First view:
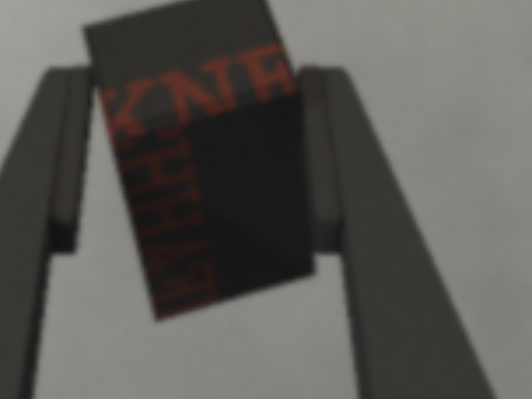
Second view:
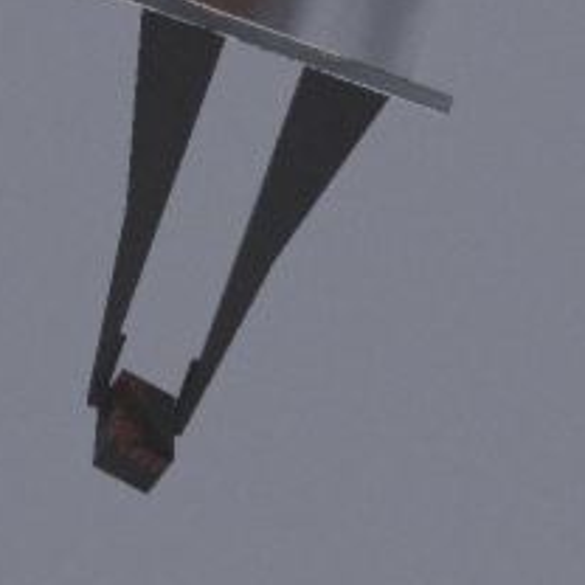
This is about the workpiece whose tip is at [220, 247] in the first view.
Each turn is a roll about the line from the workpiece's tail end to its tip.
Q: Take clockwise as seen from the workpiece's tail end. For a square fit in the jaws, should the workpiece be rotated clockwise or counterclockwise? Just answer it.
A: clockwise

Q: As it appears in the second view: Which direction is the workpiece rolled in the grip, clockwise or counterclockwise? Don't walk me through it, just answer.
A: clockwise

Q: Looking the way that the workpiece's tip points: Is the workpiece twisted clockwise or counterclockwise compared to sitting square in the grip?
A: counterclockwise

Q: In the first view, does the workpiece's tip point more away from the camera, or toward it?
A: away

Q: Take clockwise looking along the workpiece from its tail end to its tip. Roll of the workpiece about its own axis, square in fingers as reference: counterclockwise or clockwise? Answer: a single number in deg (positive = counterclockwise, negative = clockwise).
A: +14
